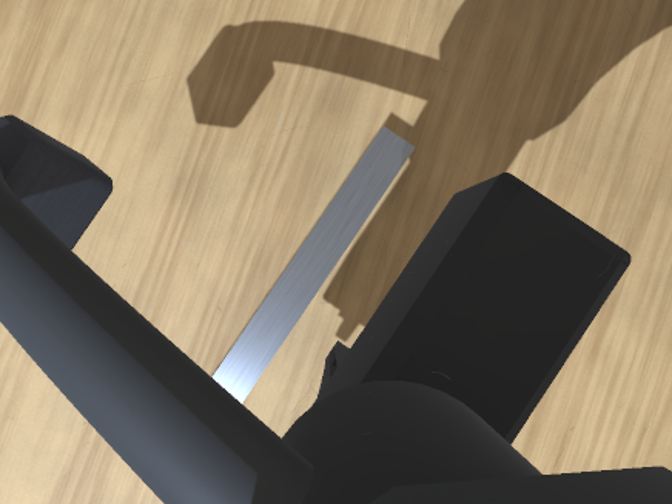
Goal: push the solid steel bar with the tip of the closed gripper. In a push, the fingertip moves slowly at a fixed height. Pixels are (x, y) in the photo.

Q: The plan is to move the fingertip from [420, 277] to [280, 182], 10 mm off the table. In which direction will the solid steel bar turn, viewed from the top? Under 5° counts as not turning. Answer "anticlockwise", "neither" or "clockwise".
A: anticlockwise
